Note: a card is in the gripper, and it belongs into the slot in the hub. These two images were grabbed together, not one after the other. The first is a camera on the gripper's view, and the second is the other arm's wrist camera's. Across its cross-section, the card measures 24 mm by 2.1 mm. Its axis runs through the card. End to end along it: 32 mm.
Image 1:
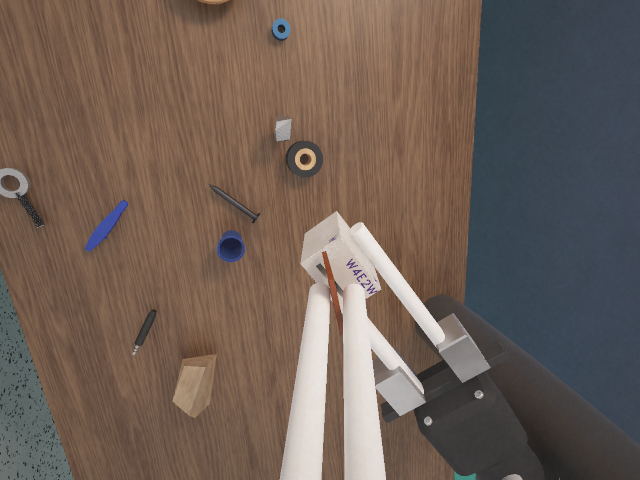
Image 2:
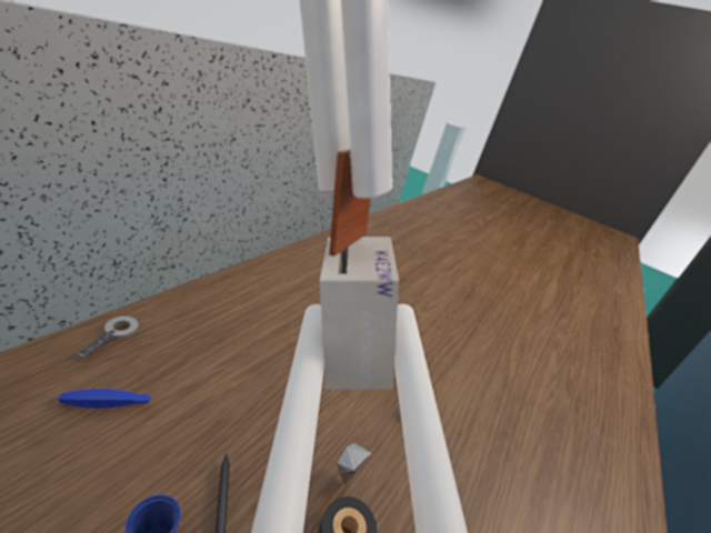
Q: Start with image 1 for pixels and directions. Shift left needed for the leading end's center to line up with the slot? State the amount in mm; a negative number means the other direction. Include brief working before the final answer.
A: Leading end at [328, 274], slot at [333, 283]
Gap along the axis ≈ 2.0 mm
Pushed straight in, it lands at [328, 273]
Its miss has a component of 4.2 px left
Scale that way ≈ 2.1 px/mm
Offset = 4.2 / 2.1 = 2.0 mm
So: -2.0
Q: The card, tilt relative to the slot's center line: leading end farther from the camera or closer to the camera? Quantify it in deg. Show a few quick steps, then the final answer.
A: If it were straight, the card would be seen about 27° from end-on
It's seen about 24° from end-on
Its back end leans 27 - 24 = 3° closer to the camera, so its leading end points farther from the camera
So: 3 deg farther
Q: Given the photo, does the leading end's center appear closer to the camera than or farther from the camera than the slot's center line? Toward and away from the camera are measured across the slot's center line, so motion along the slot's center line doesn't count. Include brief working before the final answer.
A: Image 1: leading end at [328, 274], slot at [333, 283]
Image 2: leading end at [348, 244], slot at [343, 256]
Let g be the gap along the axis, d the offset away from image 1's camera, and s the offset to the right in image 1
s ≈ -2.0 mm
In image 1 it looks -3.9 mm out along the axis: 0.48 g + 0.88 d + 0.01 s = -3.9
In image 2 it looks 4.1 mm out along the axis: 0.91 g - 0.33 d - 0.25 s = 4.1
Solving: g = 2.0 mm, d = -5.5 mm
So: closer
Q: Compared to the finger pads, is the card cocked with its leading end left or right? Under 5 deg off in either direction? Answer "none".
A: left
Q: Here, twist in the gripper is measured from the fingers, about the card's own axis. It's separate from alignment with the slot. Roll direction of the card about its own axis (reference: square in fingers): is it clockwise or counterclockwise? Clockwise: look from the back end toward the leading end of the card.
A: counterclockwise
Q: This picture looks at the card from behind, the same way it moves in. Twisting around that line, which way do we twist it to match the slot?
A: Counterclockwise.
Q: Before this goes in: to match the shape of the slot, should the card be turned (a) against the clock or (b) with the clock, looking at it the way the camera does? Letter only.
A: a
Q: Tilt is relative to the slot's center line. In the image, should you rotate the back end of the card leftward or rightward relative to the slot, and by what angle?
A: Leftward, 5°
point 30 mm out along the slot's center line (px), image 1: [335, 319]
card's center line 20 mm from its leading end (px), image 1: [333, 294]
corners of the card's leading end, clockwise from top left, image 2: [328, 255], [361, 233], [366, 235], [334, 257]
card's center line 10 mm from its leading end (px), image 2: [351, 216]
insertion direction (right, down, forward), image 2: [0.00, 0.90, 0.43]
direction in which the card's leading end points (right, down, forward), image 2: [-0.11, 0.90, 0.42]
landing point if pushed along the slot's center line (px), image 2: [348, 249]
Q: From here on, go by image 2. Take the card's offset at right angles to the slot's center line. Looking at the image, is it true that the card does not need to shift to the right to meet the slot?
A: Yes
